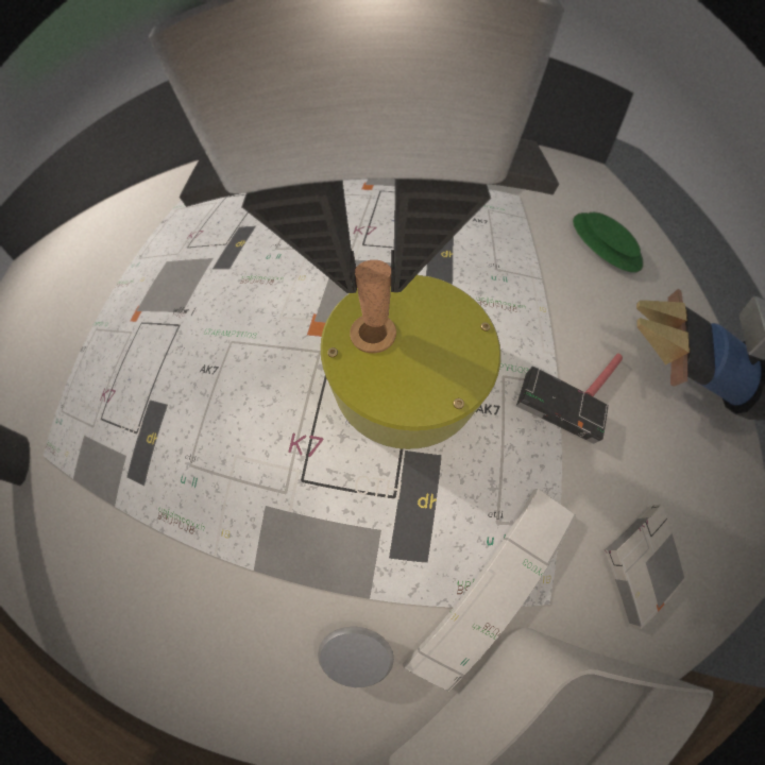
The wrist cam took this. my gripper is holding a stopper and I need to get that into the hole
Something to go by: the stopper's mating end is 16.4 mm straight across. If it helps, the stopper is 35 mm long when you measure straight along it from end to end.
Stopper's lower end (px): (375, 317)
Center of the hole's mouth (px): (373, 331)
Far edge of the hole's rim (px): (372, 319)
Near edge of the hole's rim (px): (373, 343)
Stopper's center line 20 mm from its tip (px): (374, 292)
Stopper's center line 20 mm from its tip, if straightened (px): (374, 294)
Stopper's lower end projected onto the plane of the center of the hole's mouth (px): (376, 326)
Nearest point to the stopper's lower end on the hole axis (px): (372, 321)
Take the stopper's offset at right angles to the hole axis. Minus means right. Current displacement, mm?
-2.1 mm
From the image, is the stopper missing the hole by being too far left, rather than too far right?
No
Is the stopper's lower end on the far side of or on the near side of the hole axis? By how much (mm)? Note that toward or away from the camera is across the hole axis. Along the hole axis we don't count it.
3.2 mm to the far side
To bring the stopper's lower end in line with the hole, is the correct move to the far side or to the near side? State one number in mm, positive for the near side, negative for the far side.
3.2
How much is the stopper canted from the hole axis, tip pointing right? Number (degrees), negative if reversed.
0.2
